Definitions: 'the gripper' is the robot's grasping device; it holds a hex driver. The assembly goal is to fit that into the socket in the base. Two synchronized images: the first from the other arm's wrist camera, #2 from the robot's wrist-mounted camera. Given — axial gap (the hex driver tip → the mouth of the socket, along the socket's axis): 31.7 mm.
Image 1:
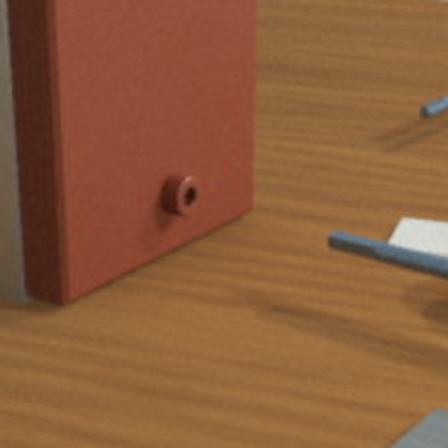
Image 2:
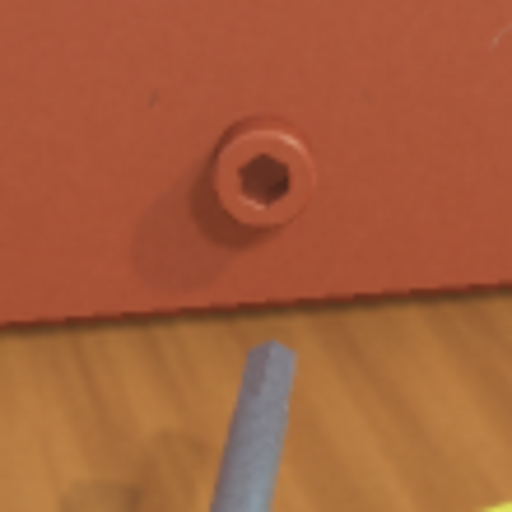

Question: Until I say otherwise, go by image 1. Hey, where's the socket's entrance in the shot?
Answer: (190, 197)

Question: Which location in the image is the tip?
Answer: (332, 239)

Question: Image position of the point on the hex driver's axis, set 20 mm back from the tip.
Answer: (427, 263)

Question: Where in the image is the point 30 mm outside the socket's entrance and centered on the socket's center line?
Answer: (324, 225)

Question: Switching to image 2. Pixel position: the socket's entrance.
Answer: (263, 181)

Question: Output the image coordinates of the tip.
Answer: (271, 363)

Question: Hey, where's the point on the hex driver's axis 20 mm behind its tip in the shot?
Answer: (245, 485)

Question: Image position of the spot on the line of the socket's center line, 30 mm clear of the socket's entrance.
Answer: (268, 320)

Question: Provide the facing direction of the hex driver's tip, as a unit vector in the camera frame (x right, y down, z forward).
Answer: [0.17, -0.46, 0.87]

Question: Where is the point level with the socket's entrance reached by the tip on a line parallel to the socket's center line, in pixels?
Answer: (266, 211)

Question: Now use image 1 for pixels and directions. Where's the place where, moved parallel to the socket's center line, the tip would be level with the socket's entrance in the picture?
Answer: (190, 209)

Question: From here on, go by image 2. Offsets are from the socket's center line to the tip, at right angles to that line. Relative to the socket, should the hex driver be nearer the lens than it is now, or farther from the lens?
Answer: Nearer

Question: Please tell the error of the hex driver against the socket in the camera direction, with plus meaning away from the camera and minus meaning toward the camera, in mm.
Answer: +2.5 mm

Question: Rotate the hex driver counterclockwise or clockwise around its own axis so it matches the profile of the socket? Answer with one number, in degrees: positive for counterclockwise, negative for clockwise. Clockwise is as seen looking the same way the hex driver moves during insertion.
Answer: 7

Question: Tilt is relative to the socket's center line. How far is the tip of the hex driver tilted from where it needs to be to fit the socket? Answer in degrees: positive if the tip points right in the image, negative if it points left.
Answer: +5°

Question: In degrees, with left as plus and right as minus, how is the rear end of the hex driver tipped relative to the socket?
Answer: +5°

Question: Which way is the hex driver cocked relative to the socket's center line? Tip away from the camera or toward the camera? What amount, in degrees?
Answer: 0°

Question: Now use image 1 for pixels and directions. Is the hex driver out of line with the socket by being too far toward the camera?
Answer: No
